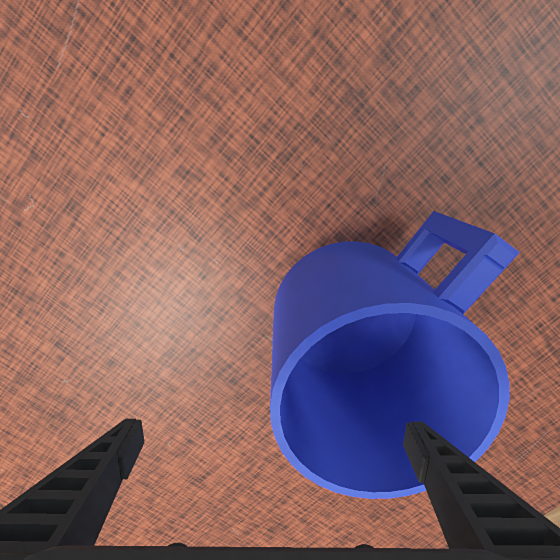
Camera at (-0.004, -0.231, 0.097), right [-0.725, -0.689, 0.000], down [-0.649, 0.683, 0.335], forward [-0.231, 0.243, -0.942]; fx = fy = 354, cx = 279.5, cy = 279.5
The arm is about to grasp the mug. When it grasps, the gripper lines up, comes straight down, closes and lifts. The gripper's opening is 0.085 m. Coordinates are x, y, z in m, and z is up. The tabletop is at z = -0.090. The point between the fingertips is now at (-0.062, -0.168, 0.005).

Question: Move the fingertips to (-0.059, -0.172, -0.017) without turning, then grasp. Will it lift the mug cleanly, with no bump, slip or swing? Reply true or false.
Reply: true

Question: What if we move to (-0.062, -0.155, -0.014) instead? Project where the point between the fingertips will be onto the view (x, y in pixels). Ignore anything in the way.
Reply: (252, 414)

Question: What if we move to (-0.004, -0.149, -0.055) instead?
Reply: (157, 290)

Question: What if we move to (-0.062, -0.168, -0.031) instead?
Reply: (276, 368)

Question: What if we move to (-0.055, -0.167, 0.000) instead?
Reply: (257, 411)

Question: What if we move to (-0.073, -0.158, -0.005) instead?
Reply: (277, 443)

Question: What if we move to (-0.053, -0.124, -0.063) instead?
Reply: (207, 376)

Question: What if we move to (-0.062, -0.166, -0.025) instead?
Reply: (271, 380)
